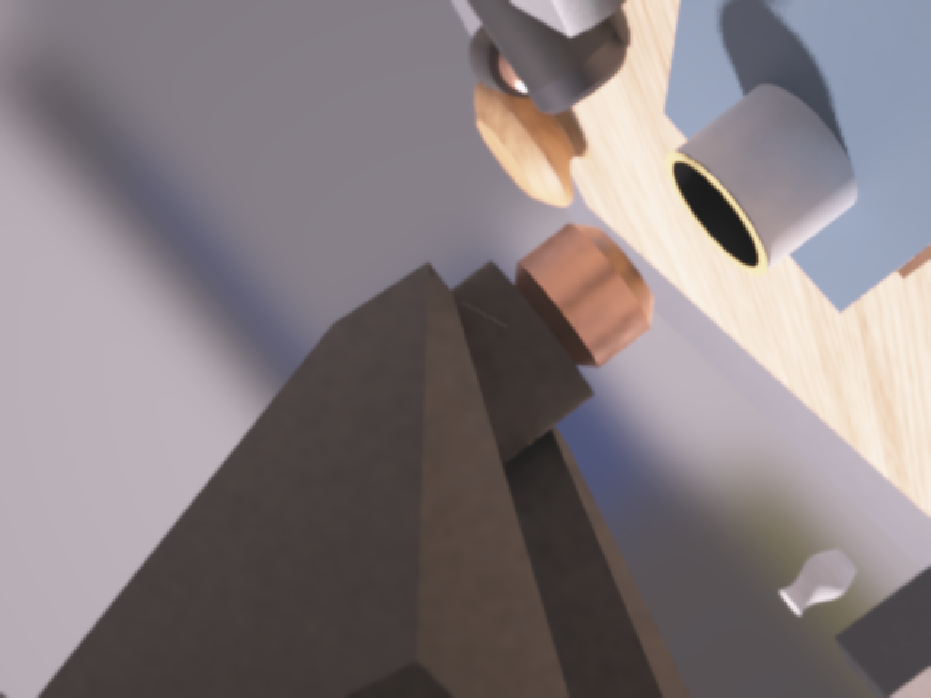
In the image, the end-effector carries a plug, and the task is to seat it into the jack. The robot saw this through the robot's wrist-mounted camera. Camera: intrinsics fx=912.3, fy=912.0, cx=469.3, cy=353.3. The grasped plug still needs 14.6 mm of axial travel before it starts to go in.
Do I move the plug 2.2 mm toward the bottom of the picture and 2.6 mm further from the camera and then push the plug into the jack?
Yes. It's already straight, so go ahead.

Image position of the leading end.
(623, 264)

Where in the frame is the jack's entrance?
(714, 214)

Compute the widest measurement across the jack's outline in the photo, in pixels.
133 px

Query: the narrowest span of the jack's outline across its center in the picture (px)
38 px

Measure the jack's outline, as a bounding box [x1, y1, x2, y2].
[672, 160, 759, 267]

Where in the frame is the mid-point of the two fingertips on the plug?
(453, 379)

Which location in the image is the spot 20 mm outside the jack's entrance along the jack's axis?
(599, 302)

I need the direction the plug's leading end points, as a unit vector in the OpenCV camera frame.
[0.79, -0.61, -0.02]

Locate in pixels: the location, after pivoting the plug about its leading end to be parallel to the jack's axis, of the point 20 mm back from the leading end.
(506, 354)

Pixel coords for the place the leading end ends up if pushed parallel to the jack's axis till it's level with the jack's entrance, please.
(709, 198)

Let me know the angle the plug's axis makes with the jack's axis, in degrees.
0°
